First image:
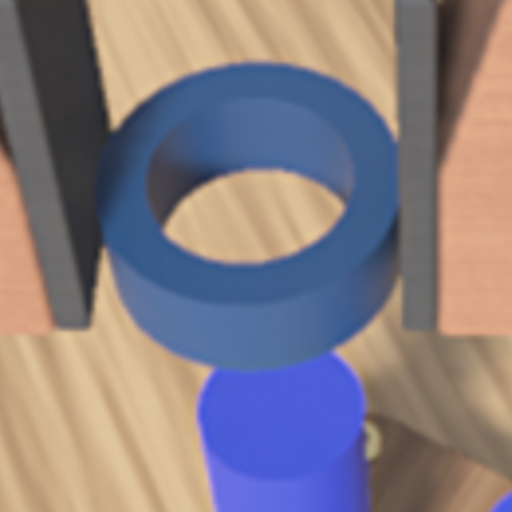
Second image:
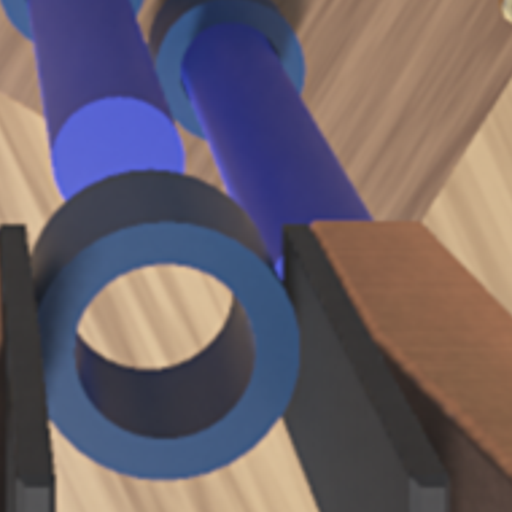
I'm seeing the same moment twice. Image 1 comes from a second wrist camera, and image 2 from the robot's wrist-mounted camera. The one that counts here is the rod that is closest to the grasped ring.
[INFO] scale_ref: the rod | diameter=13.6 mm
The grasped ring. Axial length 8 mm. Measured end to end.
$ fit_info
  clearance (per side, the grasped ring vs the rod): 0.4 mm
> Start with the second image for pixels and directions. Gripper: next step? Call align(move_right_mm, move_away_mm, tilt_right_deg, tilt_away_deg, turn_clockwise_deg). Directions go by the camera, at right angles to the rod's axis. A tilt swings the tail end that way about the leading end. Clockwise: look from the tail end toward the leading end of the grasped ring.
align(0.1, 0.3, 0, 0, 0)
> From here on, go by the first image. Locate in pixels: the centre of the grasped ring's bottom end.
(258, 248)
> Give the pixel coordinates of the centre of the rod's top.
(280, 407)
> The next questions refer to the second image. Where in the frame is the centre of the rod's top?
(118, 162)
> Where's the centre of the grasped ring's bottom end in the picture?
(148, 287)
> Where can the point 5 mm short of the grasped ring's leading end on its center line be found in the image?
(158, 325)
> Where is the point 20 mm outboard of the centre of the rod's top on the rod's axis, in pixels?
(147, 278)
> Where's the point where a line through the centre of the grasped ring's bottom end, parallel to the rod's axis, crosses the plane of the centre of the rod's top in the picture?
(116, 160)
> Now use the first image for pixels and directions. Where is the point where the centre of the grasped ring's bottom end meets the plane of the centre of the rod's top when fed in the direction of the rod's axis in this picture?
(278, 405)
